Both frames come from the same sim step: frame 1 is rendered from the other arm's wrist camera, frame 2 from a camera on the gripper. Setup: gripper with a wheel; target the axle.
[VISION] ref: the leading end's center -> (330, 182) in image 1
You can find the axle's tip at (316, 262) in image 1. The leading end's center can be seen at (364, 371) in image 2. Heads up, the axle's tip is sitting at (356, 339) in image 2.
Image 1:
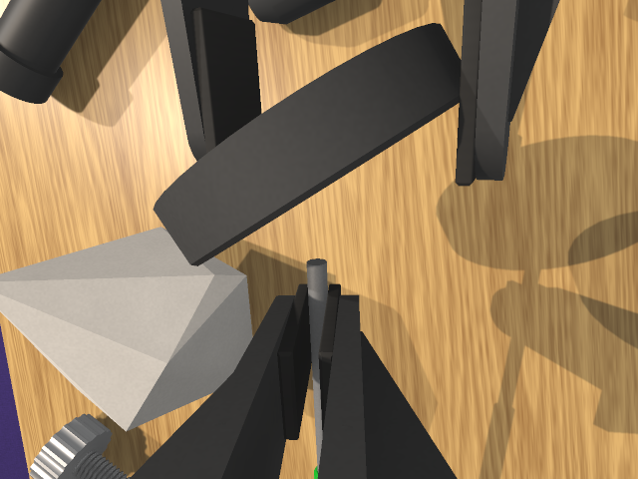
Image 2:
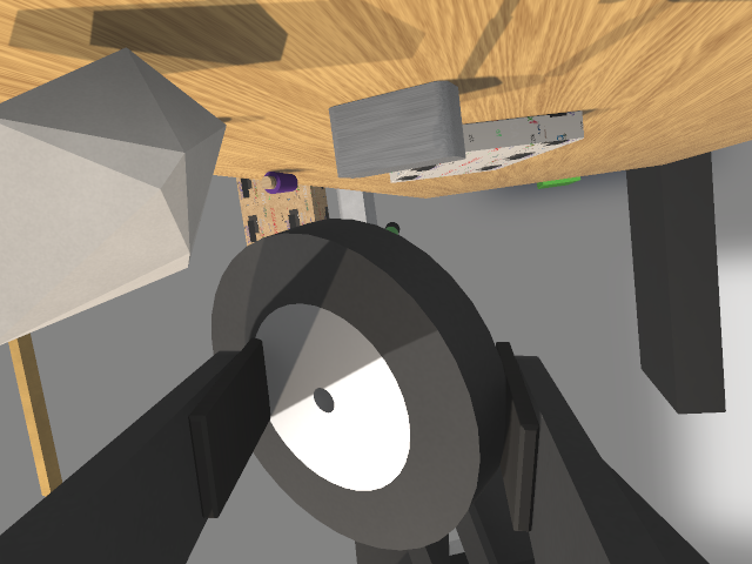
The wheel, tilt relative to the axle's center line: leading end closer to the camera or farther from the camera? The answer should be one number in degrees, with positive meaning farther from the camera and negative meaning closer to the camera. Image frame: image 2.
-14

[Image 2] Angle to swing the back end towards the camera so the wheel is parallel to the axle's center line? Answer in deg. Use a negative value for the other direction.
14

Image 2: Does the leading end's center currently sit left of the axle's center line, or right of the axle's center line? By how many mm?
Right, 3.0 mm

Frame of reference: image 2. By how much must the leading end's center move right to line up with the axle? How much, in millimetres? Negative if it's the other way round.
-3.0

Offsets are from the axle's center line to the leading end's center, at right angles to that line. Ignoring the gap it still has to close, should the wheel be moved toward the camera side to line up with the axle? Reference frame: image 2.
No

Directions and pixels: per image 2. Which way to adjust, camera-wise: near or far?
Far.

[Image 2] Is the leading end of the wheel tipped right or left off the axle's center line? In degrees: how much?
Right, 28 degrees

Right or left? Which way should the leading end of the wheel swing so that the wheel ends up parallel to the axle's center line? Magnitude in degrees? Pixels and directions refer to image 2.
Left, 28 degrees
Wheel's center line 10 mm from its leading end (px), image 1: (299, 131)
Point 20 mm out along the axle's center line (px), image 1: (311, 151)
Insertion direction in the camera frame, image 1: [0.04, 0.95, 0.31]
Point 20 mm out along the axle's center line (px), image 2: (341, 386)
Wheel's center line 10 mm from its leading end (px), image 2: (326, 398)
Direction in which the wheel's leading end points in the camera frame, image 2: [0.58, -0.32, 0.75]
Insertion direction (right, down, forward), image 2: [0.08, -0.30, 0.95]
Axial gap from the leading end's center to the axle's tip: 14.7 mm
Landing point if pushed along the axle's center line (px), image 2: (372, 338)
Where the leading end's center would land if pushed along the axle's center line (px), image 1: (333, 263)
